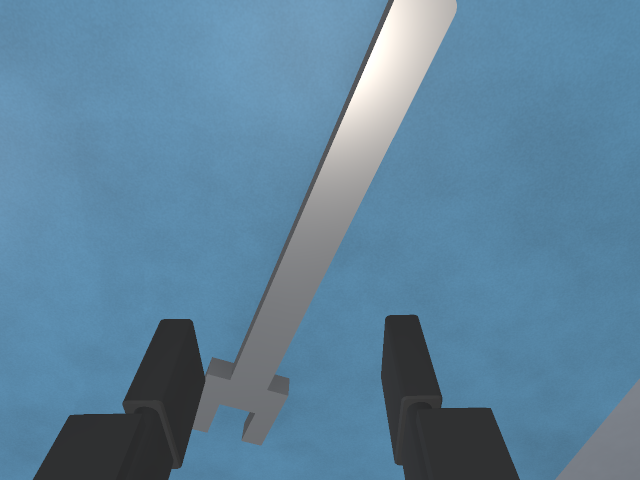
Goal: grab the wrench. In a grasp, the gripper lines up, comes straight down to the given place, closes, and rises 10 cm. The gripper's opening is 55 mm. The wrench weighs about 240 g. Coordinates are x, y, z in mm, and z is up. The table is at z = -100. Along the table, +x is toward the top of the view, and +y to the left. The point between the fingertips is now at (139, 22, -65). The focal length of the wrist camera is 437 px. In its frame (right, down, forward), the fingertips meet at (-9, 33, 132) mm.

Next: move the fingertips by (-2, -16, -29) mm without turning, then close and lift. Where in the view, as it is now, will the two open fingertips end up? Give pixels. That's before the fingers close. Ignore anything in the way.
(263, 295) and (416, 292)

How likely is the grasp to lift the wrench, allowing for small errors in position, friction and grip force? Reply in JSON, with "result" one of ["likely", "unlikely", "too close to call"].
{"result": "unlikely"}
